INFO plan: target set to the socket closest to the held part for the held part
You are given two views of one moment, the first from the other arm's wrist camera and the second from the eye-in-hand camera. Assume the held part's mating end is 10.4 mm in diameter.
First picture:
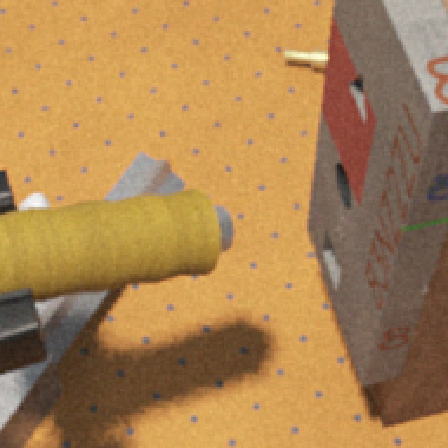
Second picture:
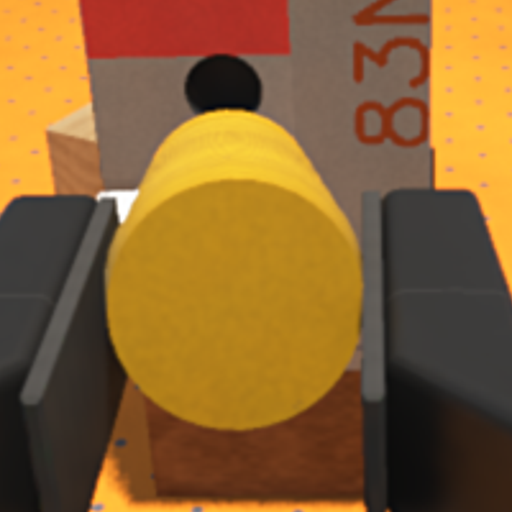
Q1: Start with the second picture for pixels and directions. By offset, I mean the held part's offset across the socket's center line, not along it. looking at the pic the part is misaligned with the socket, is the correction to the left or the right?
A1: to the left

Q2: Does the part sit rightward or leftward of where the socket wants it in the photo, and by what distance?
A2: Rightward, 3.6 mm

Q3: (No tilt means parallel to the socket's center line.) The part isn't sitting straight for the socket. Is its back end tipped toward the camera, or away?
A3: Toward

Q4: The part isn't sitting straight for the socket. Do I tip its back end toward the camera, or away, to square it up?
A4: Away
